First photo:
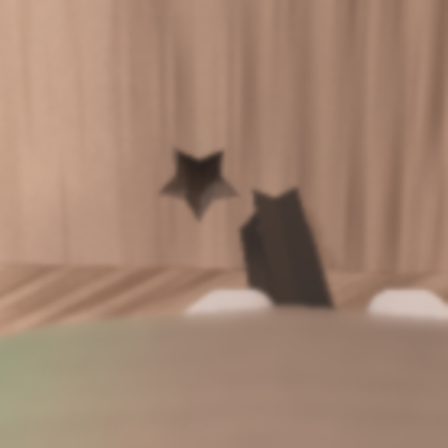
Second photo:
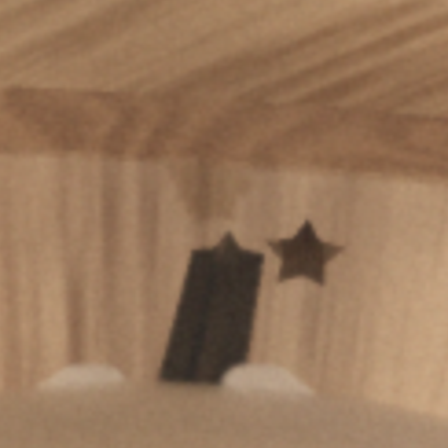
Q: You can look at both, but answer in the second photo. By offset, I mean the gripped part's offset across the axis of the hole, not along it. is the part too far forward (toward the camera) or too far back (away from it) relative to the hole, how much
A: too far forward, 2.0 mm

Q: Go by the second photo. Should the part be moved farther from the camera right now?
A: Yes

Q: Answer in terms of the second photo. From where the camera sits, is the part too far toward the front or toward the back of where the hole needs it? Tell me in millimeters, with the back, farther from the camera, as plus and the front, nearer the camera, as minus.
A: -2.0 mm

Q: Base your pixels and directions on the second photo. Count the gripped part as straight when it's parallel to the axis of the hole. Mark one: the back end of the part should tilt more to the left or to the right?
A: right

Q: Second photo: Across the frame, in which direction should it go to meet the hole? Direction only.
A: right

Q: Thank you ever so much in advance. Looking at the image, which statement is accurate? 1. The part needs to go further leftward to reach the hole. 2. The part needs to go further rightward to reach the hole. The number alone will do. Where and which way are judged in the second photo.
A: 2

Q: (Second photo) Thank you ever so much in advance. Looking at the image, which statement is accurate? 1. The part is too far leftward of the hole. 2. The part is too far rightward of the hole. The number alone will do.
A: 1
